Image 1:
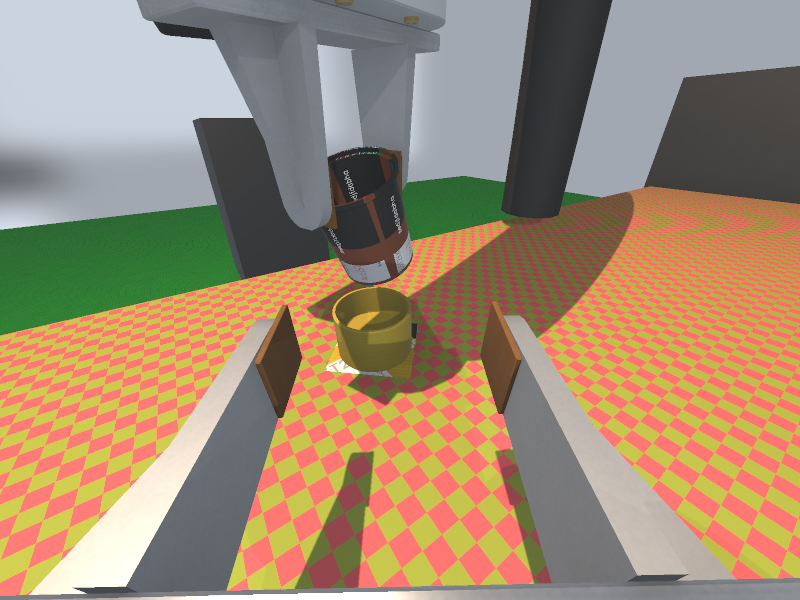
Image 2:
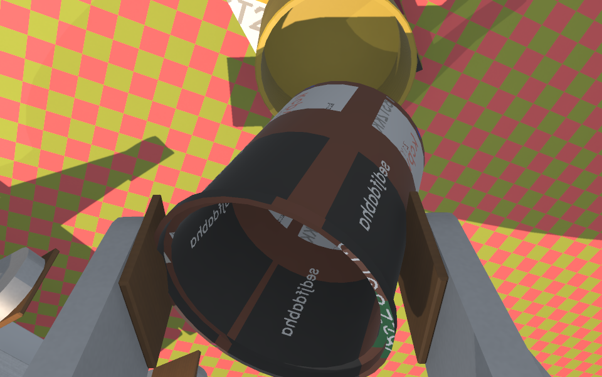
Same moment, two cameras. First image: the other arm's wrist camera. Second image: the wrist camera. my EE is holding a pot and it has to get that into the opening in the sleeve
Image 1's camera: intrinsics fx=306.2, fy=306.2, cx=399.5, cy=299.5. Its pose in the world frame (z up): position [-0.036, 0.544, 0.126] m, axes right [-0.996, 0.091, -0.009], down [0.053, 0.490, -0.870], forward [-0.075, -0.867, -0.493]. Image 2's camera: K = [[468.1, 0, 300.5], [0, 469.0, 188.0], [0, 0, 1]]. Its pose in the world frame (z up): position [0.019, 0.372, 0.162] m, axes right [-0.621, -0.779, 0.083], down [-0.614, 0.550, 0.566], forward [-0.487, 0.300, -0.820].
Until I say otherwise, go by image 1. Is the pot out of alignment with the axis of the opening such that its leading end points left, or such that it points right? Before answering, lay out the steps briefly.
Leading end at (378, 258)
30 mm back along its center line: (360, 211)
If it were straight, that would be at (374, 200)
The difference has a component of 14.7 px left
At about 2.18 px/mm, that's 14.7 / 2.18 = 6.7 mm
Its tail end leans asin(6.7 / 30) = 13° that way, so its leading end points right
=> Right

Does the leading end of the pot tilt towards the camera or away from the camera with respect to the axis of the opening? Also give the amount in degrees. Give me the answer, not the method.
17° away

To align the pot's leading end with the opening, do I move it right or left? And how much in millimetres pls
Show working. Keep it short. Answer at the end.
Leading end at (378, 258), opening at (372, 307)
Gap along the axis ≈ 33.9 mm
Pushed straight in, it lands at (381, 310)
Its miss has a component of 9.3 px right
Scale that way ≈ 1.69 px/mm
Offset = 9.3 / 1.69 = 5.5 mm
=> 5.5 mm left

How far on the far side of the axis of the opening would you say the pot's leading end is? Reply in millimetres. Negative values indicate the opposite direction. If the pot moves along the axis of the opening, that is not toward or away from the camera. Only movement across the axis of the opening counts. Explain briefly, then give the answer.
Image 1: leading end at (378, 258), opening at (372, 307)
Image 2: leading end at (346, 153), opening at (335, 71)
Let g be the gap along the axis, d the offset away from image 1's camera, and s the offset to the right in image 1
s ≈ 5.5 mm
In image 1 it looks 25.4 mm out along the axis: 0.82 g + 0.57 d - 0.01 s = 25.4
In image 2 it looks -1.2 mm across the axis (right is positive): 0.9 d + 0.44 s = -1.2
Solving: g = 33.8 mm, d = -4.0 mm
=> -4.0

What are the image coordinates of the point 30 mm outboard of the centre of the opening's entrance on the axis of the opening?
(368, 262)

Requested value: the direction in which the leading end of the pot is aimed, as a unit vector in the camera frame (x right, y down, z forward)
[0.21, 0.60, 0.77]

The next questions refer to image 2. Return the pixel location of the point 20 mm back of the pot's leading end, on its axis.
(319, 202)

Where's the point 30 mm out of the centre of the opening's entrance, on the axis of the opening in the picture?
(345, 120)

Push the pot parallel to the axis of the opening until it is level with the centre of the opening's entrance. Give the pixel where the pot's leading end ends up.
(335, 93)

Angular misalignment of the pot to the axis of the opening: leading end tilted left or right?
Right

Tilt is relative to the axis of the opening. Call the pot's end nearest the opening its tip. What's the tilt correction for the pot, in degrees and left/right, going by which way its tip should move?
21° left
